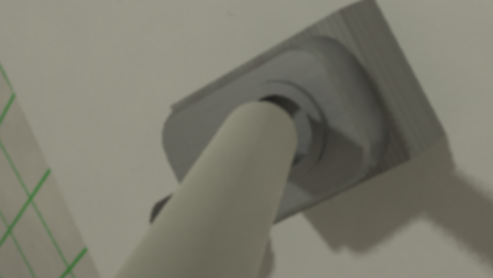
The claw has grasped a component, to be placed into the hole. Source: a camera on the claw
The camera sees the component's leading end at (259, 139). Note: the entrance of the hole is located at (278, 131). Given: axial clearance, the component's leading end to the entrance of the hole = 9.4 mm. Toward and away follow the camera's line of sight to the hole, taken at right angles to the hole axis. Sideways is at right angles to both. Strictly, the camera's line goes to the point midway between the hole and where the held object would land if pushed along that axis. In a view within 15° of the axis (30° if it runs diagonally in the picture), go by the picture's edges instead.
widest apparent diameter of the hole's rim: 75 px
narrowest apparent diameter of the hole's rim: 64 px
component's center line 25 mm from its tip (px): (241, 174)
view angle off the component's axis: 17°
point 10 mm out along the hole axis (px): (257, 143)
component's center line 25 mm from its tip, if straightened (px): (197, 175)
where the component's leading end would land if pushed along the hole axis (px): (278, 128)
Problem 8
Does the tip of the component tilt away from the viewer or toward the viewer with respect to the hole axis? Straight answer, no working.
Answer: away
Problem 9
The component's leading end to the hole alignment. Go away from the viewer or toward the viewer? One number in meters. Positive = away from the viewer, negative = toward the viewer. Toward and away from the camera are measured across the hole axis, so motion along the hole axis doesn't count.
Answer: +0.0004
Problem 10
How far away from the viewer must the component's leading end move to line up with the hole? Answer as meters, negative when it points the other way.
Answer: +0.0004
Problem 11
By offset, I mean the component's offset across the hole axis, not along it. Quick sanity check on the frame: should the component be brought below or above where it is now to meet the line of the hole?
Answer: Below
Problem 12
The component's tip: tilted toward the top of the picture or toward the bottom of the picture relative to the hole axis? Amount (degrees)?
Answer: up, 10°
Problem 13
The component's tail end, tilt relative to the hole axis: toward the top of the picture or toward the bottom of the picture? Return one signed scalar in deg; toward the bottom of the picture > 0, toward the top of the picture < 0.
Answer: +10
